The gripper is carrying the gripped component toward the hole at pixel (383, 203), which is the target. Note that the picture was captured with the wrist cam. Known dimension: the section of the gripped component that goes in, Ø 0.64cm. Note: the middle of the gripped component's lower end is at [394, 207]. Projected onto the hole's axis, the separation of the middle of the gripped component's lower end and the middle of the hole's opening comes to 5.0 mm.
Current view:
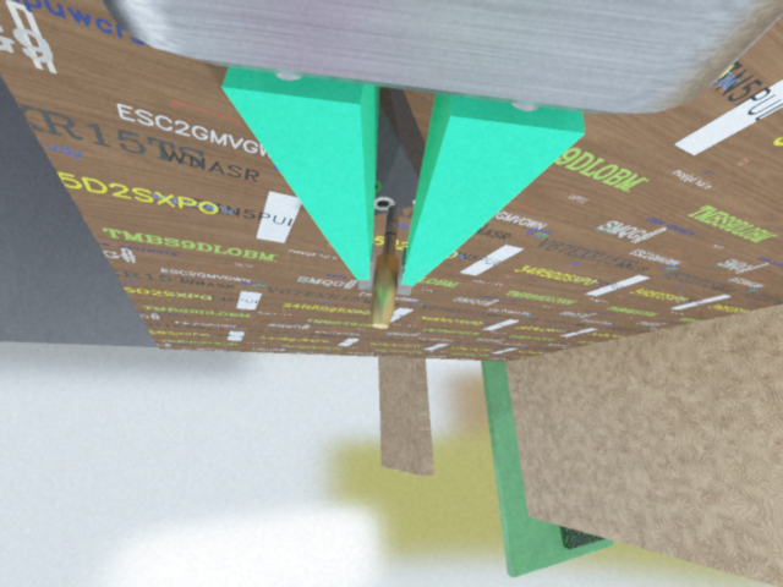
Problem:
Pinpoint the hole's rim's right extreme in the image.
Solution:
[389, 203]
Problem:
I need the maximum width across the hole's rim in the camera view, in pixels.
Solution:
13
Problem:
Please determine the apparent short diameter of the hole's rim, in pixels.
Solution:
7
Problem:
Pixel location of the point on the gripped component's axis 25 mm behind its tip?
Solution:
[389, 250]
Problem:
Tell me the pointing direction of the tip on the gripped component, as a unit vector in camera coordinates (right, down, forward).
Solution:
[0.10, -0.93, 0.35]
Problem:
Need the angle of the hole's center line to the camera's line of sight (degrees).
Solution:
56
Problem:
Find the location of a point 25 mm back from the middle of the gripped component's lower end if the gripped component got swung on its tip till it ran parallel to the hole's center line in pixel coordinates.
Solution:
[396, 250]
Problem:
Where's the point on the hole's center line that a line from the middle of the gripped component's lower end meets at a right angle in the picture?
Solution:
[383, 211]
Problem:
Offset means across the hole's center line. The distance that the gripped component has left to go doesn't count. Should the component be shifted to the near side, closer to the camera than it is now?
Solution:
No
